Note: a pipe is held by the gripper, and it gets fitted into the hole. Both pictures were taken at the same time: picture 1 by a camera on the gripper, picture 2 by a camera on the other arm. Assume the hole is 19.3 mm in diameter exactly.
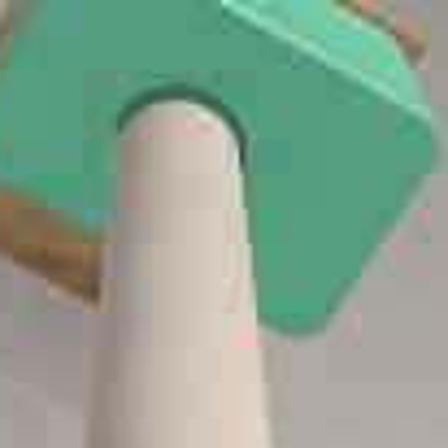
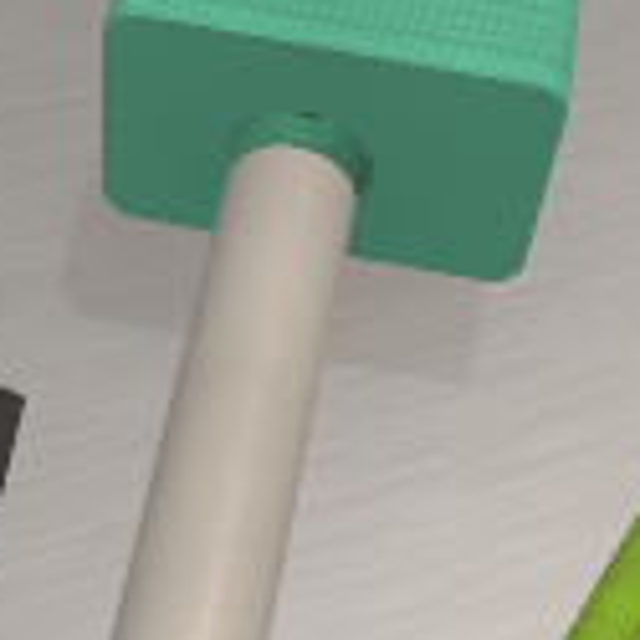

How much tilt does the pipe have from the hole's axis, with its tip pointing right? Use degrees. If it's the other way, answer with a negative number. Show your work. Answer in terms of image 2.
Tip at (290, 193)
50 mm back along its center line: (221, 502)
If it were straight, that would be at (221, 502)
The difference has a component of 0.1 px right
At about 8.52 px/mm, that's 0.1 / 8.52 = 0.0 mm
Its rear end leans asin(0.0 / 50) = 0° that way
Final answer: 0
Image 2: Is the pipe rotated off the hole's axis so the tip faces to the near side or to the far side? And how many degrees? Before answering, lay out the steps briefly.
If it were straight, the pipe would be seen about 47° from end-on
It's seen about 48° from end-on
Its rear end leans 48 - 47 = 1° to the far side, so its tip points to the near side
Final answer: Near side, 1°
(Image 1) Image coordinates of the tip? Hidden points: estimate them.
(176, 160)
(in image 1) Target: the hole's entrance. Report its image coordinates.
(176, 152)
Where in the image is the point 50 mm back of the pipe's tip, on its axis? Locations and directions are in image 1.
(177, 302)
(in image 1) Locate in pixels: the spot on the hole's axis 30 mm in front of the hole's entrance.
(176, 226)
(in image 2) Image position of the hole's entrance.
(298, 167)
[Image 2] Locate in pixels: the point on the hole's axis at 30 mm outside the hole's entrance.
(260, 339)
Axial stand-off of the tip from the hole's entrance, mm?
5.3 mm
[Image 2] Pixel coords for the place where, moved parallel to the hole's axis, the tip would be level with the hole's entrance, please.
(297, 164)
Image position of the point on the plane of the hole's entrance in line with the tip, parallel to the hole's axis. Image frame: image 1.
(176, 148)
